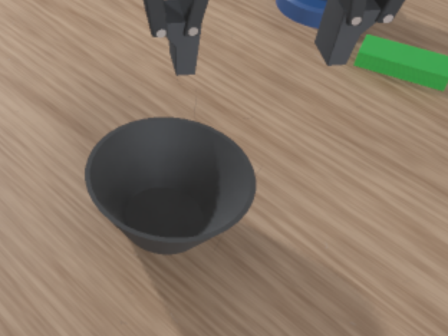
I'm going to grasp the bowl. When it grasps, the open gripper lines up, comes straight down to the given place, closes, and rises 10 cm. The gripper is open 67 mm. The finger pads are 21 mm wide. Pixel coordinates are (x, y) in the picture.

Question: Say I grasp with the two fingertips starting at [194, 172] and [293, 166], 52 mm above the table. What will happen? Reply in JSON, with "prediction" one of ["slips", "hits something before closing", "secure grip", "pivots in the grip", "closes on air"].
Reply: {"prediction": "closes on air"}
